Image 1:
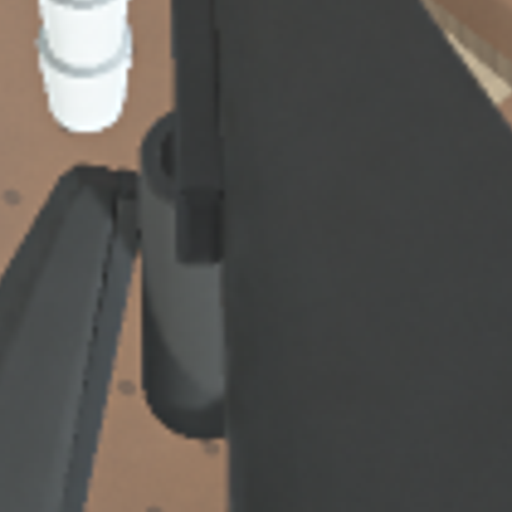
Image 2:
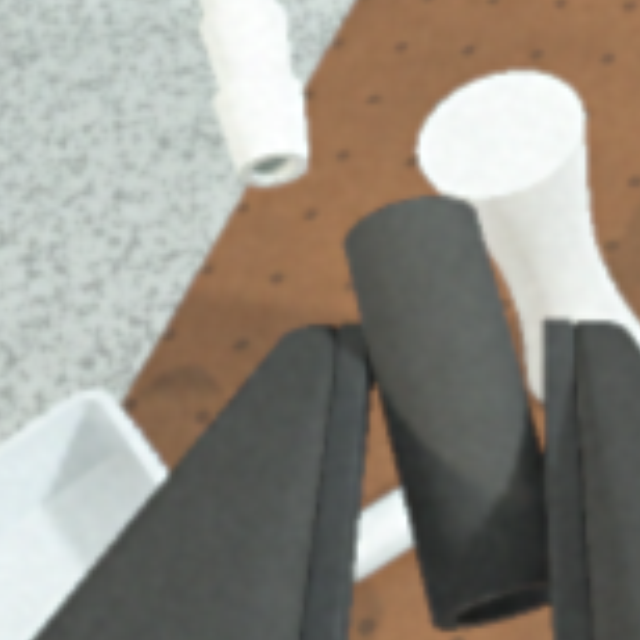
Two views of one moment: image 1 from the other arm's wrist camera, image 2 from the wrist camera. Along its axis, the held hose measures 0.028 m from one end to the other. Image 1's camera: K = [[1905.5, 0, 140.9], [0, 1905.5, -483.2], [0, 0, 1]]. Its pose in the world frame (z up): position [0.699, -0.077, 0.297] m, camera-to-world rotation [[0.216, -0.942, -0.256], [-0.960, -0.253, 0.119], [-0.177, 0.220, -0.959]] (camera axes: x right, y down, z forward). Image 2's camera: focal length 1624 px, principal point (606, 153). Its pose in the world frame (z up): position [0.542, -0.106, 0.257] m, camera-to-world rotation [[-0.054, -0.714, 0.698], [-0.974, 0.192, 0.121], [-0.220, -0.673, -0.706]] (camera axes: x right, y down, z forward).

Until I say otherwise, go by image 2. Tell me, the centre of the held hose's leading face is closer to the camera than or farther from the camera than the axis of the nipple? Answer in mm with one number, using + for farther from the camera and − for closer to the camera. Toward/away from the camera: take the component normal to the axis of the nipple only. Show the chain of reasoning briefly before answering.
Image 2: leading end at (410, 226), nipple at (273, 169)
Image 1: leading end at (207, 155), nipple at (86, 102)
Let g be the gap along the axis, d the offset away from image 2's camera, and s the offset to the right in image 2
s ≈ 8.6 mm
In image 2 it looks 6.0 mm out along the axis: 0.89 g + 0.46 d - 0.02 s = 6.0
In image 1 it looks 3.9 mm out along the axis: 0.64 g - 0.77 d + 0.03 s = 3.9
Solving: g = 6.6 mm, d = 0.7 mm
So: +0.7
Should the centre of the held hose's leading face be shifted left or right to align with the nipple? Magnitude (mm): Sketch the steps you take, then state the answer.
Leading end at (410, 226), nipple at (273, 169)
Gap along the axis ≈ 6.6 mm
Pushed straight on, it lands at (390, 147)
Its miss has a component of 119.3 px right
Scale that way ≈ 13.84 px/mm
Offset = 119.3 / 13.84 = 8.6 mm
So: left, 8.6 mm
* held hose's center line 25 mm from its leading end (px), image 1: (203, 360)
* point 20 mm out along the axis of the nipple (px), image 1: (90, 279)
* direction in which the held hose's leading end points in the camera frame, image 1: [-0.01, -0.84, -0.55]
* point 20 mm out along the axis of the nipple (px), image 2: (326, 426)
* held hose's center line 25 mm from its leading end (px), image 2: (495, 562)
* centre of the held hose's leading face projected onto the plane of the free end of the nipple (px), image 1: (208, 93)
